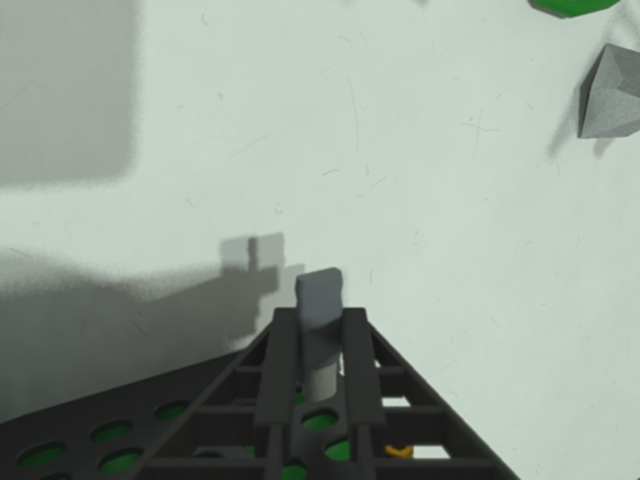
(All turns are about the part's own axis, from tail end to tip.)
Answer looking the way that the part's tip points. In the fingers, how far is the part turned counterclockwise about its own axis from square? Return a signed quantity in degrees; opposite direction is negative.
30.9
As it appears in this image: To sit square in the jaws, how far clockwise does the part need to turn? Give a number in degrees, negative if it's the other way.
30.9
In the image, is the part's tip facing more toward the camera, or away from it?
away
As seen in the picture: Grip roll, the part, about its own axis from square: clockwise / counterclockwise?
counterclockwise
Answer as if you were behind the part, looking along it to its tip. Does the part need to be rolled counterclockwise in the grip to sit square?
no
